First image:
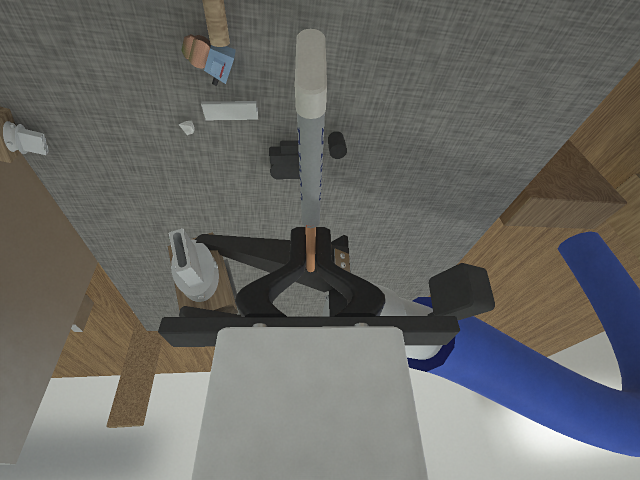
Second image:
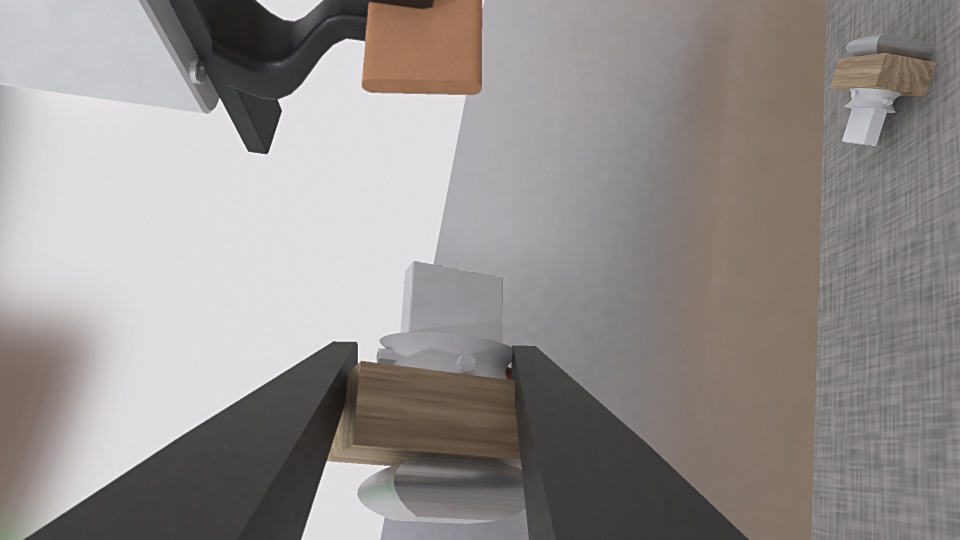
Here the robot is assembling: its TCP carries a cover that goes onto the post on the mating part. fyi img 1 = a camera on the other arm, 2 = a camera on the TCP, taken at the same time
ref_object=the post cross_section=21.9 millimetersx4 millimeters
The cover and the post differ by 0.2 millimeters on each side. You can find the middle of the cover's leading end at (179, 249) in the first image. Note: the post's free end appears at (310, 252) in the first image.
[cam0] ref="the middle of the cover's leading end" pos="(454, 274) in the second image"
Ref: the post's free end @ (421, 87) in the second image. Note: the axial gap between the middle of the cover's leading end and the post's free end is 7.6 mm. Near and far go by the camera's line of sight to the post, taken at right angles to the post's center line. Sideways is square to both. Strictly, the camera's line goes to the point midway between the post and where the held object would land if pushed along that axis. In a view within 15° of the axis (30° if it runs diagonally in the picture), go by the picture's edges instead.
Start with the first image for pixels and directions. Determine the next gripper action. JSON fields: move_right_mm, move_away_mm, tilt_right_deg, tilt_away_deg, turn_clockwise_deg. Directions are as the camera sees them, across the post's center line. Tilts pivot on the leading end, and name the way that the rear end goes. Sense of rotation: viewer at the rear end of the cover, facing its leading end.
{"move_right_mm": 60.7, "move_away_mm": -34.3, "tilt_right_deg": 0, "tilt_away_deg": 1, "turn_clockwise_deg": -21}

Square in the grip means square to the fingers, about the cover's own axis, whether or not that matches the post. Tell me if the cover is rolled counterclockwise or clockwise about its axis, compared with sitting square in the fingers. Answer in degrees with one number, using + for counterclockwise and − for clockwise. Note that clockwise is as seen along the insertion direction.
-21

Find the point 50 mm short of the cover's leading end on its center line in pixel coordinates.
(206, 284)

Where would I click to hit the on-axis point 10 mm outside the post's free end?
(310, 260)

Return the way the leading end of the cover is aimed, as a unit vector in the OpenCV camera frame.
[0.01, -0.50, -0.86]

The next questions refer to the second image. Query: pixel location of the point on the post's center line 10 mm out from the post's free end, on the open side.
(419, 133)

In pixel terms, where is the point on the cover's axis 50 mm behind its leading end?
(446, 463)

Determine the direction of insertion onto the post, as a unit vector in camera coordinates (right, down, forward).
[0.01, -0.92, 0.39]

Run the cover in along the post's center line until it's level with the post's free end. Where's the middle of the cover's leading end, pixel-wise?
(454, 248)

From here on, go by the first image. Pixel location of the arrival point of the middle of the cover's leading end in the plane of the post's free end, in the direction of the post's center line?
(174, 242)
